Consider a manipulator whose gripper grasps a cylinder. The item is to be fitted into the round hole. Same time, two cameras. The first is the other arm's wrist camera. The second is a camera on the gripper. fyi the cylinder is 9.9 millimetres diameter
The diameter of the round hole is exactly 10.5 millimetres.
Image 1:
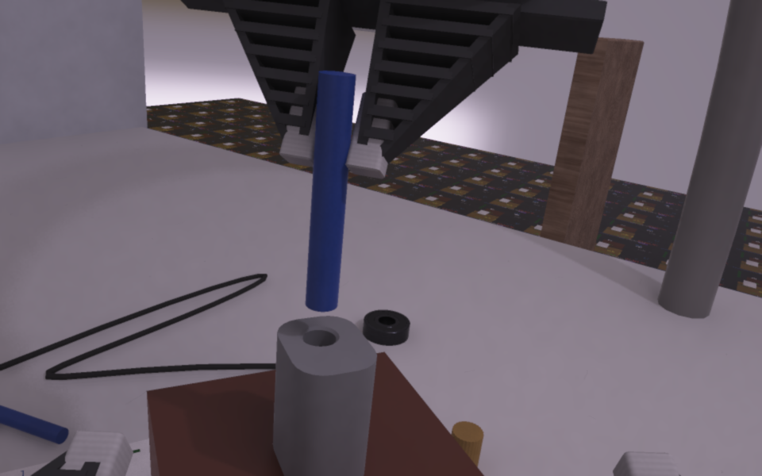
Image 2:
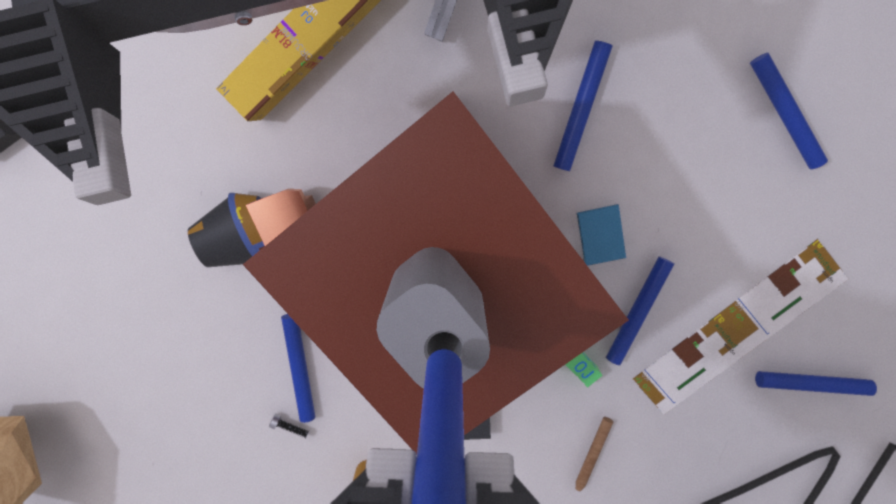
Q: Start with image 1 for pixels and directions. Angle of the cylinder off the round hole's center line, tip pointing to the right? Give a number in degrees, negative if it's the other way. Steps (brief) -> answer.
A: Tip at (321, 304)
50 mm back along its center line: (332, 142)
If it were straight, that would be at (332, 142)
The difference has a component of 0.2 px to the right
At about 3.65 px/mm, that's 0.2 / 3.65 = 0.1 mm
Its rear end leans asin(0.1 / 50) = 0° that way
Final answer: 0
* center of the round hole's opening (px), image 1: (319, 335)
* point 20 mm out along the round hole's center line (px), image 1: (323, 278)
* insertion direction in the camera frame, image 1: [-0.10, 0.93, 0.36]
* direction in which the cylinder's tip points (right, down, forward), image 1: [-0.10, 0.93, 0.36]
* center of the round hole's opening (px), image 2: (444, 349)
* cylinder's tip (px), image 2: (444, 365)
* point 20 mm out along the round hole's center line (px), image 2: (443, 381)
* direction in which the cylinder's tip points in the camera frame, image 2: [0.01, -0.25, 0.97]
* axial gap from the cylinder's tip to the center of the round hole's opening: 11.2 mm
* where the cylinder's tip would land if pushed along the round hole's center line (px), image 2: (444, 349)
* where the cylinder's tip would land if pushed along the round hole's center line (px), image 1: (319, 336)

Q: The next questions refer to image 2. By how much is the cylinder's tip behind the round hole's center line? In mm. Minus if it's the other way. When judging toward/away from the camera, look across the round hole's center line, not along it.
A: -0.1
